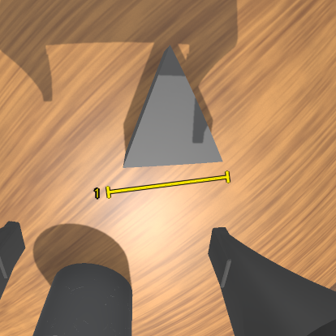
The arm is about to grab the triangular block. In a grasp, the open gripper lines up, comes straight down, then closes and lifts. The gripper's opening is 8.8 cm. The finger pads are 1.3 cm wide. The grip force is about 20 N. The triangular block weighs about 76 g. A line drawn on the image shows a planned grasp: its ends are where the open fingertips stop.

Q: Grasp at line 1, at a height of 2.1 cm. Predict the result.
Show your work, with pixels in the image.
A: Open fingertips: (108, 192) and (227, 176)
Way in: clear.
Between the pads: nothing. They close 1.1 cm to the side of it.
Answer: The fingers miss it, and close on air.
